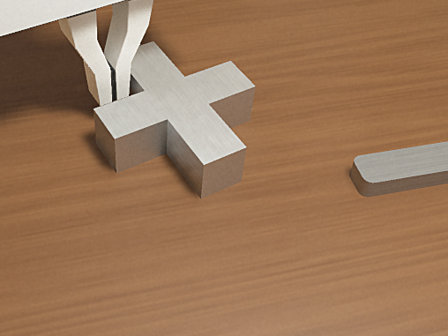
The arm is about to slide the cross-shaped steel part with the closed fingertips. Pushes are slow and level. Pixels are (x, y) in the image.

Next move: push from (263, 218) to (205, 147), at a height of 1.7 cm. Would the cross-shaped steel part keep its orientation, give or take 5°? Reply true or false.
true
